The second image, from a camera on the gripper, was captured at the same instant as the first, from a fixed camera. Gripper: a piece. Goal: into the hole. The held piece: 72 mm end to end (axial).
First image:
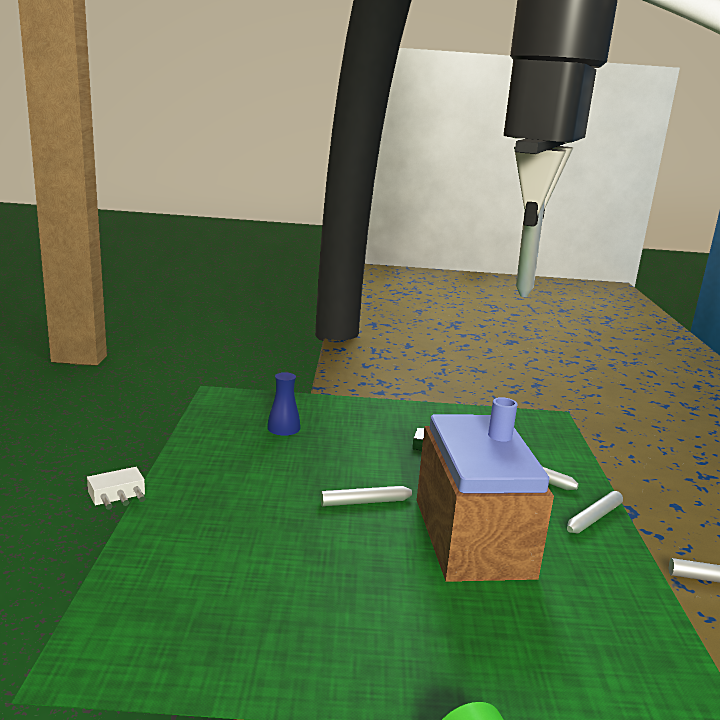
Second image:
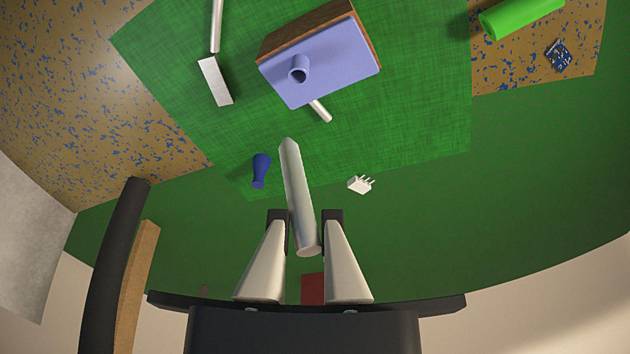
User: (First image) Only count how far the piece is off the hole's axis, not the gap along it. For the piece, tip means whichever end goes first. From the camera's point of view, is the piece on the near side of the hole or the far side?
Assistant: The far side.
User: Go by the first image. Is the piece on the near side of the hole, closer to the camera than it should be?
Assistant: No
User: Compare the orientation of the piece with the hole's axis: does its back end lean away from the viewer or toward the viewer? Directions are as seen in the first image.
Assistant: toward
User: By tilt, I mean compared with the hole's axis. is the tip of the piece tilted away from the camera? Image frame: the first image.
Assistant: yes
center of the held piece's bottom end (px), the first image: [523, 295]
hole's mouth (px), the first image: [505, 402]
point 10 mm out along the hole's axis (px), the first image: [507, 388]
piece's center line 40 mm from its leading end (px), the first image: [530, 238]
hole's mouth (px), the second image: [298, 76]
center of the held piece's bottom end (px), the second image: [287, 140]
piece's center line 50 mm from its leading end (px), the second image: [301, 210]
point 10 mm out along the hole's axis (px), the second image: [297, 83]
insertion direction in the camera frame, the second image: [0.01, -0.77, 0.63]
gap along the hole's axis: 77 mm
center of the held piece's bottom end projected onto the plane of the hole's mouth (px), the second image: [294, 75]
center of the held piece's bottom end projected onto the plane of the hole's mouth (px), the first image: [507, 401]
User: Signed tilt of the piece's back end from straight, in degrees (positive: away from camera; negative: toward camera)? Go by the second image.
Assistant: -2°
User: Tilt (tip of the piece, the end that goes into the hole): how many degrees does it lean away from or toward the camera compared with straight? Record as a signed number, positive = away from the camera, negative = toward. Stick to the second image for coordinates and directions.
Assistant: 2°
